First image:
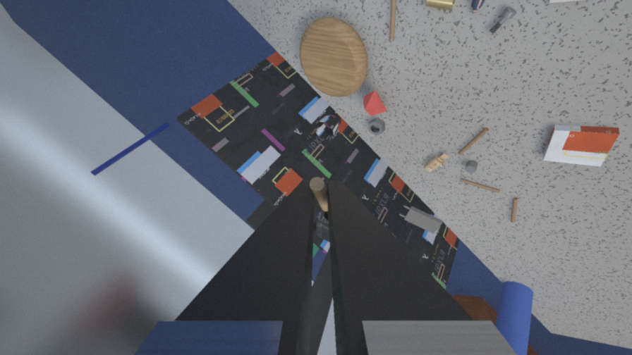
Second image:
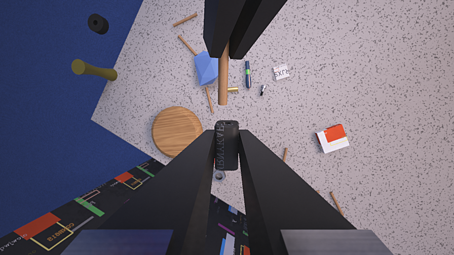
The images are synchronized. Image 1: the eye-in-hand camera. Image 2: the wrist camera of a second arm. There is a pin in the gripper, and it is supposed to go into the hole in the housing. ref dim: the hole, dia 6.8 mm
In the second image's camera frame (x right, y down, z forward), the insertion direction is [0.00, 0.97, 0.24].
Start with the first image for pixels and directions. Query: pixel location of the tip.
x=326, y=206

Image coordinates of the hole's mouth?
x=328, y=215

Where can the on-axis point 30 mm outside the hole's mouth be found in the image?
x=330, y=195

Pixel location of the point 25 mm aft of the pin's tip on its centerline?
x=322, y=198

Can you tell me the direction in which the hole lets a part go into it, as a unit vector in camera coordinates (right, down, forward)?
[0.02, 0.50, 0.87]

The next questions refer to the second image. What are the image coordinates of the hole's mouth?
x=225, y=123

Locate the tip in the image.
x=222, y=103

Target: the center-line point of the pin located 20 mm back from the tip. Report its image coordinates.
x=223, y=71

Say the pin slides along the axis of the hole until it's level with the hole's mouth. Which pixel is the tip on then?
x=222, y=123

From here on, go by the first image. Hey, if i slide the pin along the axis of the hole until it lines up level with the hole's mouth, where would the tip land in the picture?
x=325, y=213

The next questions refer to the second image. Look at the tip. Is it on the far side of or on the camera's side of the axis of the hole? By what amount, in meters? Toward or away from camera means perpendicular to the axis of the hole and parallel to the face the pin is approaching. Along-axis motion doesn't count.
0.0001 m to the camera's side

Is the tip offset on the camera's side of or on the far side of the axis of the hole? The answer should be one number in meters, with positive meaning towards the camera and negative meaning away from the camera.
+0.0001

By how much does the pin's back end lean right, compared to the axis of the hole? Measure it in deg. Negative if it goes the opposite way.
+1

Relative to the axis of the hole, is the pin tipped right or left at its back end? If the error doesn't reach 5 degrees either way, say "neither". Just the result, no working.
neither

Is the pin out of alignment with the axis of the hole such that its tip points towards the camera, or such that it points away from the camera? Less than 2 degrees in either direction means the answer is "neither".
Away

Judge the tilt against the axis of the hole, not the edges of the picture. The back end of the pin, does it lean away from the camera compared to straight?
No
